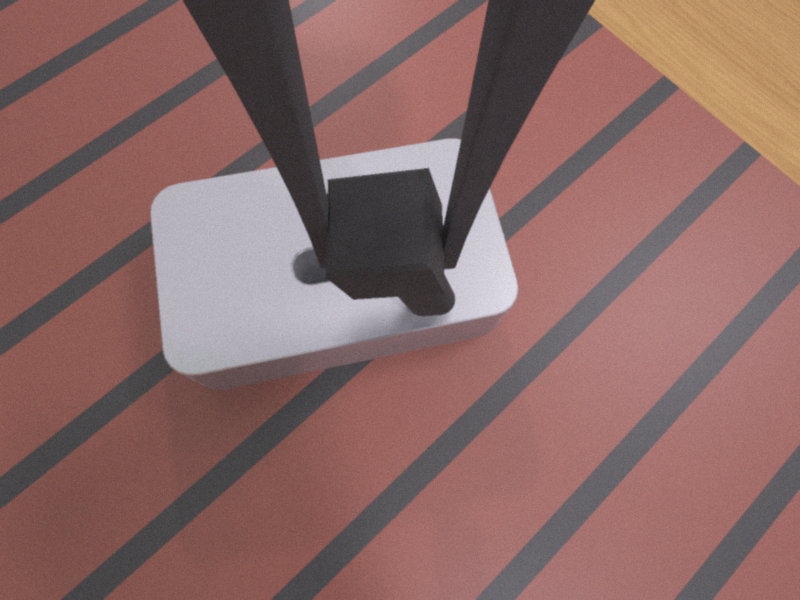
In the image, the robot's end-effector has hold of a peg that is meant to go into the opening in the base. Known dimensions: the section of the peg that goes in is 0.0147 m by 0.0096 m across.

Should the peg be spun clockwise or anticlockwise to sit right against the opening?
anticlockwise
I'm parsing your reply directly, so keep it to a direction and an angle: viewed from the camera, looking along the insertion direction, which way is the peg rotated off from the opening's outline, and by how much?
clockwise 12°
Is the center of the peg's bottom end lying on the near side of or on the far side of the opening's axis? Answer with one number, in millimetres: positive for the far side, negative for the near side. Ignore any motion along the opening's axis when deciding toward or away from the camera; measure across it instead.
-15.2
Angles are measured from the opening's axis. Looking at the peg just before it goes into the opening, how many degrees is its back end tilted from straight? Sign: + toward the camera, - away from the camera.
+3°
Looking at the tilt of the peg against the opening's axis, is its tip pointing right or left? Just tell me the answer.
Right
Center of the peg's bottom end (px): (431, 300)
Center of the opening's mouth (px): (319, 264)
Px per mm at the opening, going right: 3.2
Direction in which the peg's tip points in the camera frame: [0.21, 0.23, 0.95]
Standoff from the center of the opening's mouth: 6.0 mm
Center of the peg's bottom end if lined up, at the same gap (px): (317, 257)
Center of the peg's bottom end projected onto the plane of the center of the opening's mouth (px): (429, 306)
